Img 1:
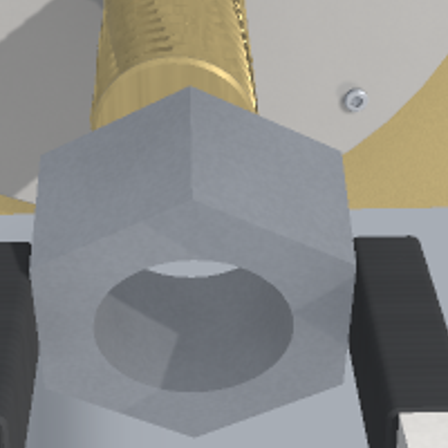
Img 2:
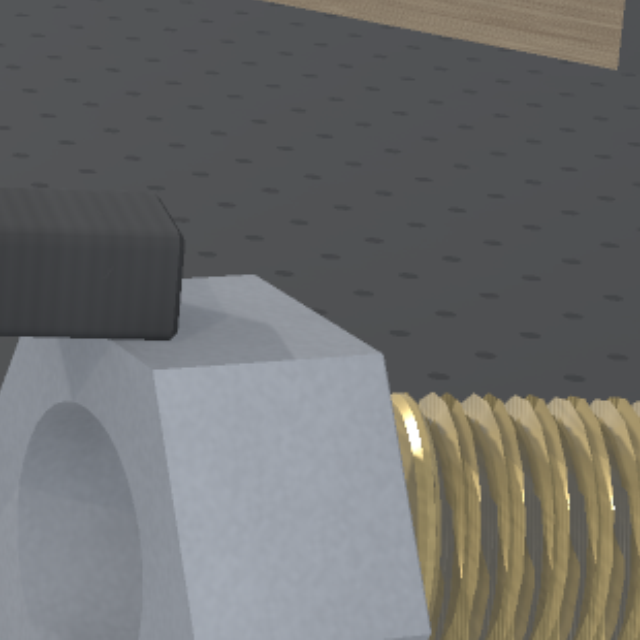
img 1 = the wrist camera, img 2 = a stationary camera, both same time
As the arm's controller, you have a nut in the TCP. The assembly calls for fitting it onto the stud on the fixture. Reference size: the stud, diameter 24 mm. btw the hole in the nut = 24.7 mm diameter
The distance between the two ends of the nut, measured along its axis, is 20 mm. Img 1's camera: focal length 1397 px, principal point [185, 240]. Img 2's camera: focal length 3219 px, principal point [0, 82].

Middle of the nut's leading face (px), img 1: [191, 214]
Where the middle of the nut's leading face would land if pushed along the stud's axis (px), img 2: [407, 534]
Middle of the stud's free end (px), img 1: [175, 137]
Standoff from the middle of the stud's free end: 9 mm
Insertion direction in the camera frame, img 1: [-0.01, -0.49, 0.87]
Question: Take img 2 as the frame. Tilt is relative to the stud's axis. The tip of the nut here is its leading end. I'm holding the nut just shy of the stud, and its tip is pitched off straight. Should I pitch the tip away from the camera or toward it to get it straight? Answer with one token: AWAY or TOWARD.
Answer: TOWARD
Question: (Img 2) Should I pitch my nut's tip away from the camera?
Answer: No.
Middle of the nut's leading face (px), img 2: [299, 532]
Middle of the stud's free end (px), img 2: [385, 527]
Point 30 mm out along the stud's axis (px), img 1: [176, 245]
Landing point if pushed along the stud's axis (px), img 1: [190, 182]
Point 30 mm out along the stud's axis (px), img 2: [41, 520]
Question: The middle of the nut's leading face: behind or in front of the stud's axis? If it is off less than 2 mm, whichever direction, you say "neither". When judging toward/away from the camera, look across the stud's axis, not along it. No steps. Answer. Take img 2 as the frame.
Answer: In front
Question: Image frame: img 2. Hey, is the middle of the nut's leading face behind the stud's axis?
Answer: No
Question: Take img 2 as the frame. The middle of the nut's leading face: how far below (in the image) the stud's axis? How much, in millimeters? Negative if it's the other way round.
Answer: 1
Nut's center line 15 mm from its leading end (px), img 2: [137, 548]
